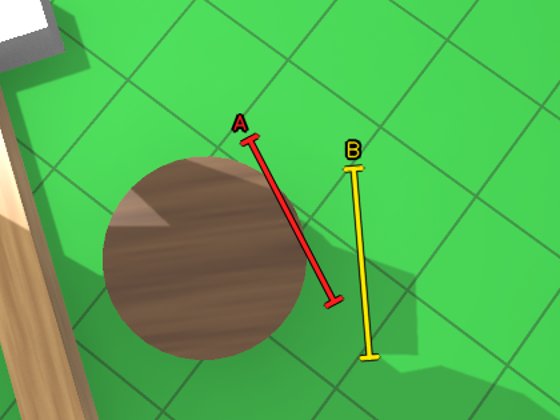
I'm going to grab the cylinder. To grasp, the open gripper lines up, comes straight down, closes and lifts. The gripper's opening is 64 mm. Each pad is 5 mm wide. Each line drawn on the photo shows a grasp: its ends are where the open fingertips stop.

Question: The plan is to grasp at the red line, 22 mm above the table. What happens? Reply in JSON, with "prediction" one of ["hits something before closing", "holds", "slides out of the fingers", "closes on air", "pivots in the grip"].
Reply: {"prediction": "slides out of the fingers"}
